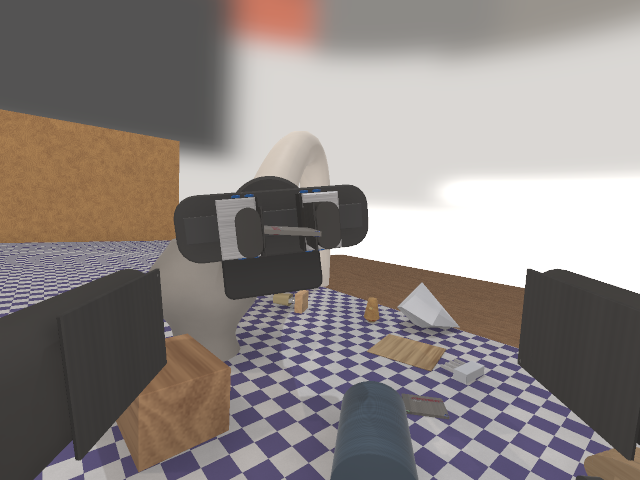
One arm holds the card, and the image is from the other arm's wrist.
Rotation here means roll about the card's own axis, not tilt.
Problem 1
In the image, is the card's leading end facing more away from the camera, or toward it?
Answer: toward
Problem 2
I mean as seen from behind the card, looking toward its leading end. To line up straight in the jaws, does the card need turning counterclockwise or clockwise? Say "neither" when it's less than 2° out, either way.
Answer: clockwise
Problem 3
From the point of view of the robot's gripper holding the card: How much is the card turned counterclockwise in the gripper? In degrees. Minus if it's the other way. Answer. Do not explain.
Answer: 8
